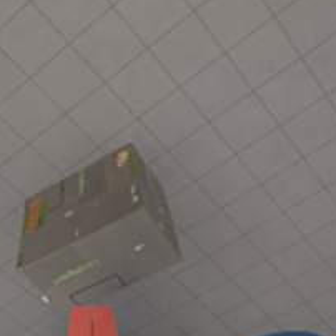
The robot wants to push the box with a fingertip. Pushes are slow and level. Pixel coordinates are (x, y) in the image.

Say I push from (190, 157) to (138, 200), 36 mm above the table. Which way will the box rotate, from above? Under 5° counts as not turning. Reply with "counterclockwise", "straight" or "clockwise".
straight
